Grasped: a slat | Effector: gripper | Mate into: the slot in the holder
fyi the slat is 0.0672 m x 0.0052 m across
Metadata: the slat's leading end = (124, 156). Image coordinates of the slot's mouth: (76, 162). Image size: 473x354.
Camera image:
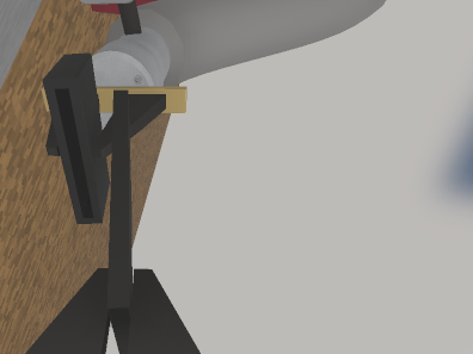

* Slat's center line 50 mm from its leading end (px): (123, 260)
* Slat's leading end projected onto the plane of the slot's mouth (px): (126, 143)
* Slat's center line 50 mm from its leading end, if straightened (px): (114, 228)
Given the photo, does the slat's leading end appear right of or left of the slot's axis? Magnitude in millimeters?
Right, 20 mm
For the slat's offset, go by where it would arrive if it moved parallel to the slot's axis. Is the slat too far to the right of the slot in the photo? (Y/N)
Y
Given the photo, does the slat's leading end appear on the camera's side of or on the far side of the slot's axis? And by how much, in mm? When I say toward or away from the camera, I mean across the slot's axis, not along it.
Camera's side, 17 mm
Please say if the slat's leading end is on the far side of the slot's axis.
No
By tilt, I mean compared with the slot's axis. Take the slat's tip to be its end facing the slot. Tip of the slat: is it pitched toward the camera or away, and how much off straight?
Toward, 19°
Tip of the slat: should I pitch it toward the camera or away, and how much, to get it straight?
Away, 19°
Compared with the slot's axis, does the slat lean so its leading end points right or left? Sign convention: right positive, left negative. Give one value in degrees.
-8
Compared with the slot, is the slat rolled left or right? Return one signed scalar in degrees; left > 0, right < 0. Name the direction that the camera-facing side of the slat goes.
-4
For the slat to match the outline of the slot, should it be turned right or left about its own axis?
Left
